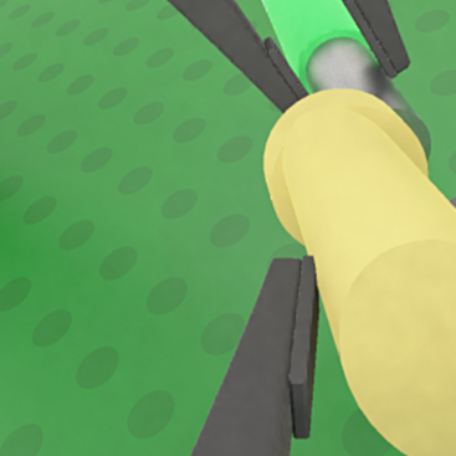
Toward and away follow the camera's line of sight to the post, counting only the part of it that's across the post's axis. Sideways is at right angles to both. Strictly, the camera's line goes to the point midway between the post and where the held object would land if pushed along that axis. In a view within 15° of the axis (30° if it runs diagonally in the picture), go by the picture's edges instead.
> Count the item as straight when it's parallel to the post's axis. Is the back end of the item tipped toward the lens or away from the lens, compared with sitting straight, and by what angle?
Toward the lens, 6°
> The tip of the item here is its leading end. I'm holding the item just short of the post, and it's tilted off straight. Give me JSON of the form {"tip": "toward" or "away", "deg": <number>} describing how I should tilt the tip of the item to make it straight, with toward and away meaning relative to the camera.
{"tip": "toward", "deg": 6}
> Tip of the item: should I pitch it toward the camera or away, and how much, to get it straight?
Toward, 6°
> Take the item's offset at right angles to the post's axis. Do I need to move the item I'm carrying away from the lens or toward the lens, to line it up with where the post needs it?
I need to move it away from the lens.
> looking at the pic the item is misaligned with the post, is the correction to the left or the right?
to the right
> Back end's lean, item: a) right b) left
a
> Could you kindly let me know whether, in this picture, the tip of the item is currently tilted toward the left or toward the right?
The tip is tilted toward the left.
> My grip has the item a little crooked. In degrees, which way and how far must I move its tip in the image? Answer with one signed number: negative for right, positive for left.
-3°
